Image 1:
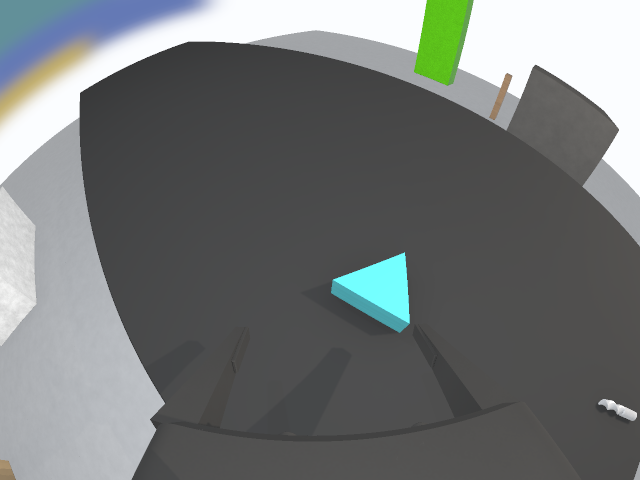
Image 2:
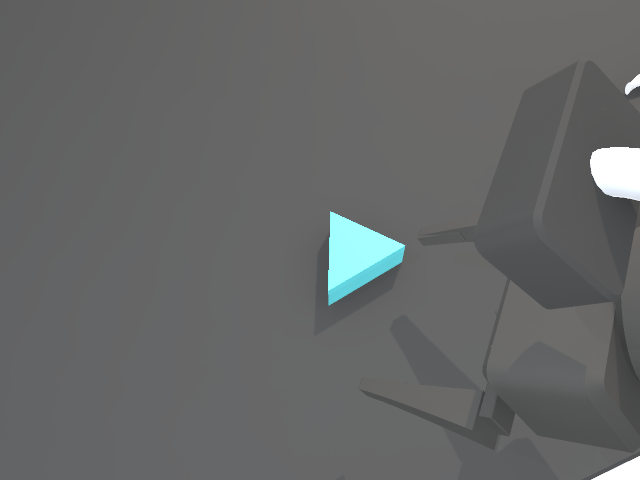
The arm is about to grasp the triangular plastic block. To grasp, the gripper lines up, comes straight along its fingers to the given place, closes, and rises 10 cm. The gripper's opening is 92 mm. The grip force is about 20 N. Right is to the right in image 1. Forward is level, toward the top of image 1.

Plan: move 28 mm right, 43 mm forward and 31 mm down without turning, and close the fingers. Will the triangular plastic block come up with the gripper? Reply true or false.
true
